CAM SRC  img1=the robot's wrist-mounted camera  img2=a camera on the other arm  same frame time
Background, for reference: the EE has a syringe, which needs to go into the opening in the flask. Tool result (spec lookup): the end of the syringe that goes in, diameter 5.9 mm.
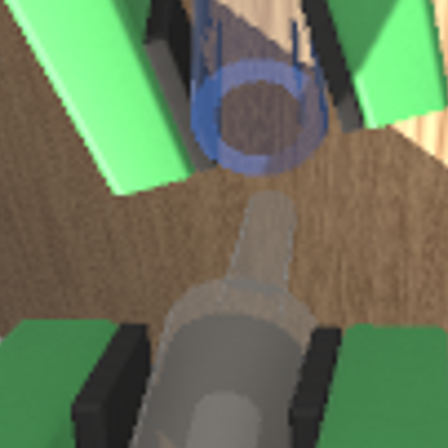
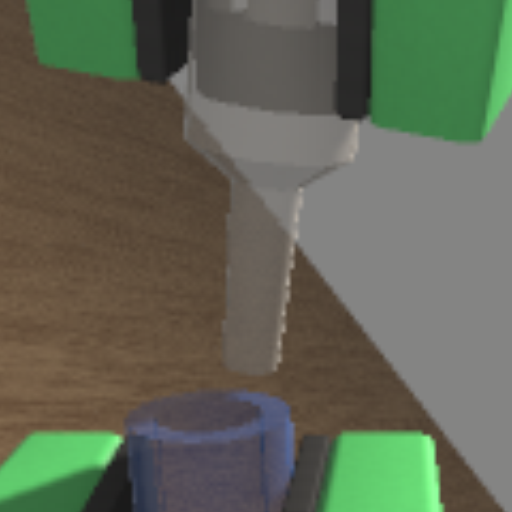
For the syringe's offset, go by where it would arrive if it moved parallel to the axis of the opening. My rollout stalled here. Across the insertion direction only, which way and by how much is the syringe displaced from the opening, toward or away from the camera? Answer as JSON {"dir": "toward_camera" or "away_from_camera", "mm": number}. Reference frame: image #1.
{"dir": "away_from_camera", "mm": 10}

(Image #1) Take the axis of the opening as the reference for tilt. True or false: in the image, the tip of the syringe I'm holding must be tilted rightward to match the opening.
False

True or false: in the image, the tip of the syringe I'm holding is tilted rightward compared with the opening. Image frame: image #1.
True

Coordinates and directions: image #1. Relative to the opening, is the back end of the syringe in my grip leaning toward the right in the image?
No

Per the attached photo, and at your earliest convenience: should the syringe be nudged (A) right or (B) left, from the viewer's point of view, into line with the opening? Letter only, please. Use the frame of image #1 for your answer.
B

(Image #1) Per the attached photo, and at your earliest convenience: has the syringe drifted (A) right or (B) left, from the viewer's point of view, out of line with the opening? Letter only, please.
A

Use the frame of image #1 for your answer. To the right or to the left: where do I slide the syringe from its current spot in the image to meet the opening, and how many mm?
To the left, 1 mm
